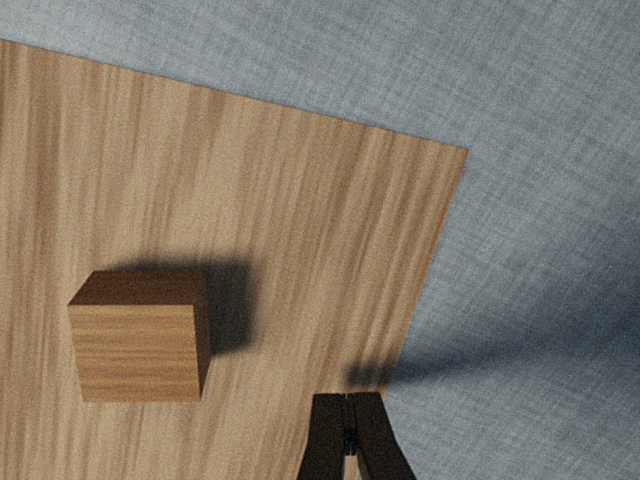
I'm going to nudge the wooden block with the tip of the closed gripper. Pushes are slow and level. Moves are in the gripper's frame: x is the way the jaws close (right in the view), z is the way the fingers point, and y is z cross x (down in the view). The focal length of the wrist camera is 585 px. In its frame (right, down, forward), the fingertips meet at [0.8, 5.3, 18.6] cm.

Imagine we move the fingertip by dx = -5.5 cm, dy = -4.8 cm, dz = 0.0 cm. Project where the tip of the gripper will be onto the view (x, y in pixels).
[154, 275]

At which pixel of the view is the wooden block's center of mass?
[145, 334]

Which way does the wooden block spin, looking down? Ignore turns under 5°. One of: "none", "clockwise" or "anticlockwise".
anticlockwise

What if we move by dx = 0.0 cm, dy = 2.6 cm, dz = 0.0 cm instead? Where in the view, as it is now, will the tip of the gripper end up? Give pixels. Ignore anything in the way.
[346, 468]
